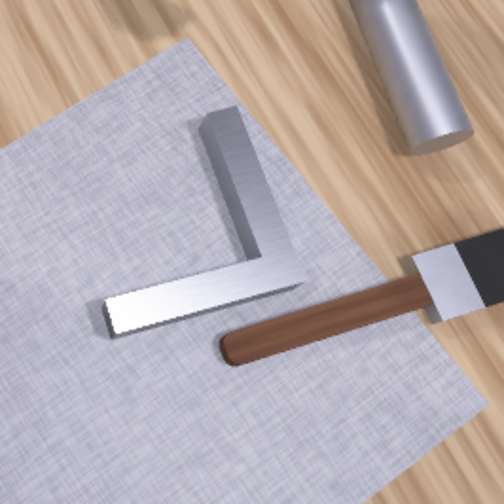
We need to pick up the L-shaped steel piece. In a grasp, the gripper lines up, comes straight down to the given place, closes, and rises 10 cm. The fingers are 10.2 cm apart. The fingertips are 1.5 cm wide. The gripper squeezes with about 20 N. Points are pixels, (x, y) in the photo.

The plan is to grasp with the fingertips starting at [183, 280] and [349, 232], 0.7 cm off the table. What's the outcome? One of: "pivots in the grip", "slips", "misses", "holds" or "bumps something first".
bumps something first
